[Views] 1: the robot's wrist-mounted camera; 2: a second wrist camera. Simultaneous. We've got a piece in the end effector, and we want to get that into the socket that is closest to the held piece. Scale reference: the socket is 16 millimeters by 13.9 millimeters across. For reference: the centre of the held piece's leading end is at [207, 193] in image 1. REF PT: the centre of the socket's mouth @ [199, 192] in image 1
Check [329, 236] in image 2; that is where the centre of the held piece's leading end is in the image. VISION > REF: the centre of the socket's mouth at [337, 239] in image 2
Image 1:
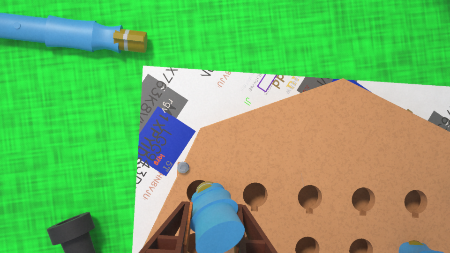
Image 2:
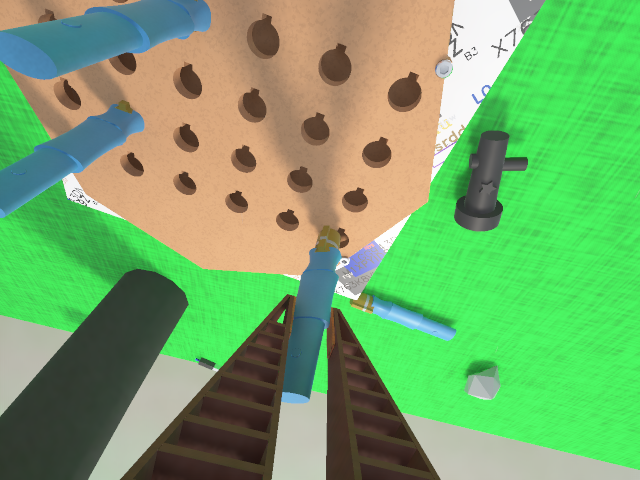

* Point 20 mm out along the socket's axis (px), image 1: [199, 198]
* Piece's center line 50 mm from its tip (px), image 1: [212, 210]
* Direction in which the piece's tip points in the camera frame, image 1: [-0.08, 0.01, 1.00]
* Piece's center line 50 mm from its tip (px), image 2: [313, 302]
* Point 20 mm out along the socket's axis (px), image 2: [332, 262]
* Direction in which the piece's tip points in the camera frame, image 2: [0.18, -0.64, 0.75]
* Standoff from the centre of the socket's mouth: 0.2 mm
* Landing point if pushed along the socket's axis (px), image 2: [329, 236]
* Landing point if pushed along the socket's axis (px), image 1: [207, 193]

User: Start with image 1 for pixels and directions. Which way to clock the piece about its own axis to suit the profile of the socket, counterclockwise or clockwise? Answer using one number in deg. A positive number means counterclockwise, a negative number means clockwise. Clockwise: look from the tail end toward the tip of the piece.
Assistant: -30

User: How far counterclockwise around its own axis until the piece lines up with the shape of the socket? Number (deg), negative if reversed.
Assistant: -30

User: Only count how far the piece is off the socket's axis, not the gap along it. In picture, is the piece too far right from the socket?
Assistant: Yes

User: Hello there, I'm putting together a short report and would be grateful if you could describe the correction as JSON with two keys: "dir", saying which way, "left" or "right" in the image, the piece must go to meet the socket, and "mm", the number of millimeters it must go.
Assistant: {"dir": "left", "mm": 4.7}

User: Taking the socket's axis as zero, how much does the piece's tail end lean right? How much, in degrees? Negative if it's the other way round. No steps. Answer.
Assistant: 0
